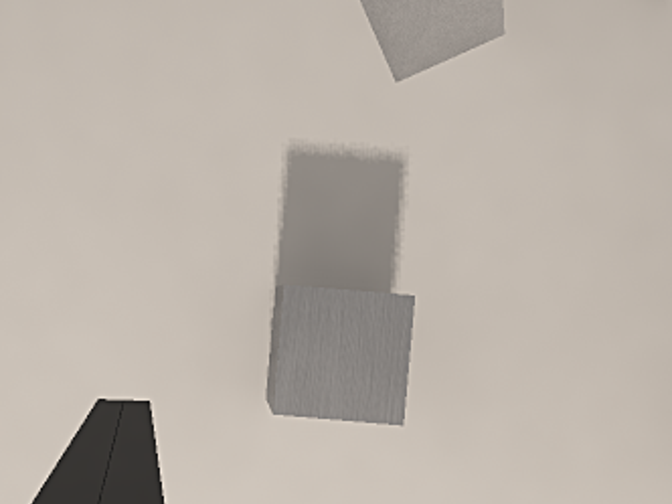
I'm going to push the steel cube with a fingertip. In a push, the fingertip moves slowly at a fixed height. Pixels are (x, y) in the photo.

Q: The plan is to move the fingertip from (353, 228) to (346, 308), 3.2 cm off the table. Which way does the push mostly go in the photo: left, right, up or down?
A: down

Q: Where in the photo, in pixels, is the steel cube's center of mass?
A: (334, 351)

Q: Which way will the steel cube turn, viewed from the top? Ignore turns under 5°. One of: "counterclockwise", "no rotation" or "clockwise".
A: no rotation
